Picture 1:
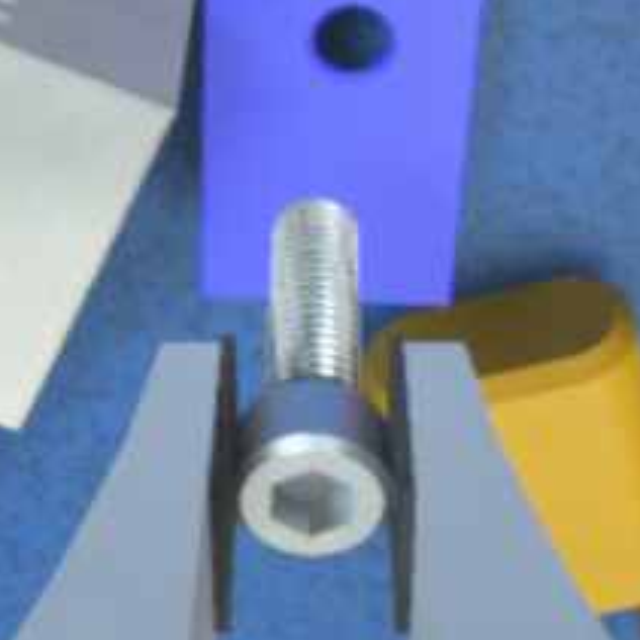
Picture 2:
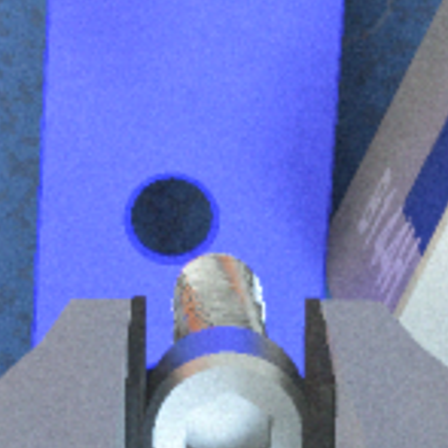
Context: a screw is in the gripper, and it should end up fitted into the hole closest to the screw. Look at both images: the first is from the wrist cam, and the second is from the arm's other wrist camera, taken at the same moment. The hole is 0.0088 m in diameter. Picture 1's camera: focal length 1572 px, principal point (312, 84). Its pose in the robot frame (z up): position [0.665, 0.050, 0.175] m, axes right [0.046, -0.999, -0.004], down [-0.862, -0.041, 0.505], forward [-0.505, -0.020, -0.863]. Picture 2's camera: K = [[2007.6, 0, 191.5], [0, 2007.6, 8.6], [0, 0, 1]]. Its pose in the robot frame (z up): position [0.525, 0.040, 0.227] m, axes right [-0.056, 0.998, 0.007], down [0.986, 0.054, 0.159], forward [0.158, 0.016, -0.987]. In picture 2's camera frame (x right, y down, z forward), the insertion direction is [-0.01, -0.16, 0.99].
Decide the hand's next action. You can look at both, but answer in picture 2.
Shift the screw 4.1 mm left and 2.0 mm toward the bottom of the picture. Then slide it straight in.
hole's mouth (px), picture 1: (352, 43)
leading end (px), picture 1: (315, 230)
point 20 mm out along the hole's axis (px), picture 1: (355, 139)
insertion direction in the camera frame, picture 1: [0.00, -0.51, 0.86]
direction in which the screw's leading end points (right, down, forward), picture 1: [0.01, -0.51, 0.86]
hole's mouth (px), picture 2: (171, 219)
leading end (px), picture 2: (216, 292)
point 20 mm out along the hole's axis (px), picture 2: (171, 273)
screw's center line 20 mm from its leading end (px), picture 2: (222, 367)
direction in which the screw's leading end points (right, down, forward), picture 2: [-0.01, -0.16, 0.99]
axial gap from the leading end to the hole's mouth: 32.8 mm
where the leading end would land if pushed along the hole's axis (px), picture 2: (210, 200)
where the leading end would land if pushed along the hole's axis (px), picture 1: (315, 60)
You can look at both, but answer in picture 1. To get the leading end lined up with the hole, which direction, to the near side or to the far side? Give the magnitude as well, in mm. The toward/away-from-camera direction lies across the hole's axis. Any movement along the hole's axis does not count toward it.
2.0 mm to the near side
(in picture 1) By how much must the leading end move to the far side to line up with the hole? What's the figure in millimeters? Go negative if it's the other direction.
-2.0
